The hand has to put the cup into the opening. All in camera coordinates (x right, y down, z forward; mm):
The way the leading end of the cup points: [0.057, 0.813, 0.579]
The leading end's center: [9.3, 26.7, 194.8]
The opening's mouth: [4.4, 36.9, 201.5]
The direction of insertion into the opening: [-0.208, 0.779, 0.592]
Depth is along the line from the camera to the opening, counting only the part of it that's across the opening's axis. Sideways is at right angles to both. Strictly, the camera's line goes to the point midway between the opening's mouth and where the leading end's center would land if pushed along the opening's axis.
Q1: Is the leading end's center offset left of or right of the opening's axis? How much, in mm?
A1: 2.0 mm right

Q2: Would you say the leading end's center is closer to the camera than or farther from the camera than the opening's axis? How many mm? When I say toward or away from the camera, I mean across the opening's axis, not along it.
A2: 1.4 mm farther

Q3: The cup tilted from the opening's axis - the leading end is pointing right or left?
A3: Right
